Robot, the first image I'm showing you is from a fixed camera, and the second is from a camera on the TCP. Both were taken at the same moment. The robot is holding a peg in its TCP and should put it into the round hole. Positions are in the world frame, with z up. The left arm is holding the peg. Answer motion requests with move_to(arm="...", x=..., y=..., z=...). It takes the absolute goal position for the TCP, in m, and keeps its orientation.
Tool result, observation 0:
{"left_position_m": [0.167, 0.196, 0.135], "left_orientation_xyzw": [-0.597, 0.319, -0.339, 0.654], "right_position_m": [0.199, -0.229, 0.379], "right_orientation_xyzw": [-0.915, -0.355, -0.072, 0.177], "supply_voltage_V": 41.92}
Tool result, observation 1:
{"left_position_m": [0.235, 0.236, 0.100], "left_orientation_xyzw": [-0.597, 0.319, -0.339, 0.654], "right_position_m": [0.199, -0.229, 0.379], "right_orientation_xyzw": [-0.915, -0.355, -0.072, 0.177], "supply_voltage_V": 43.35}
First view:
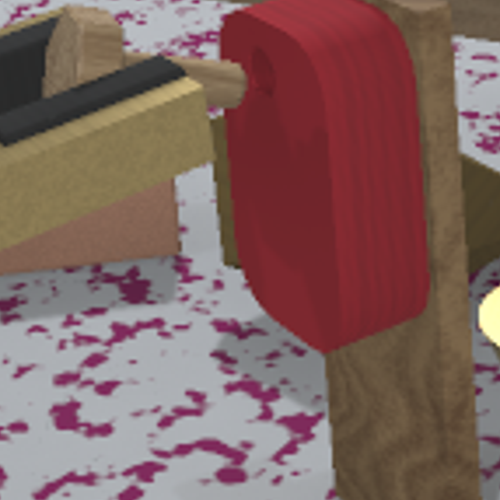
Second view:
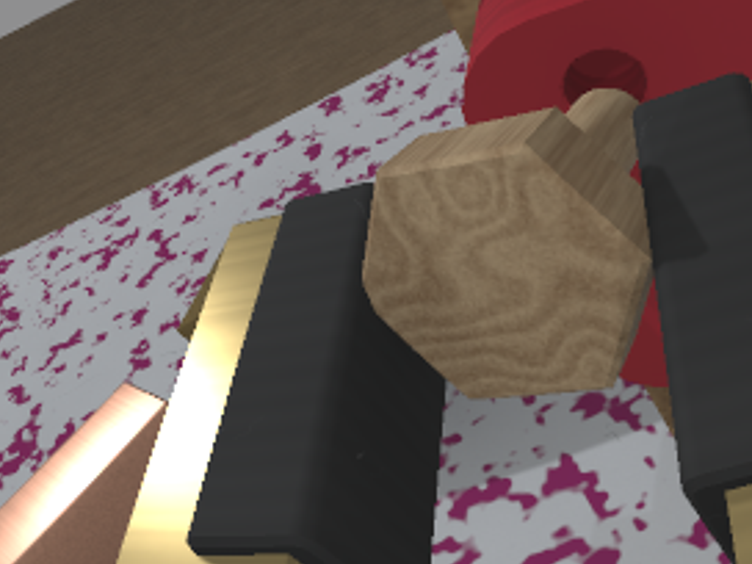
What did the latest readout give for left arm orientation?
[-0.597, 0.319, -0.339, 0.654]

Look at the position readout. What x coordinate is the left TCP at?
0.235 m

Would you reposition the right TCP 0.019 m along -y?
move_to(arm="right", x=0.199, y=-0.248, z=0.379)
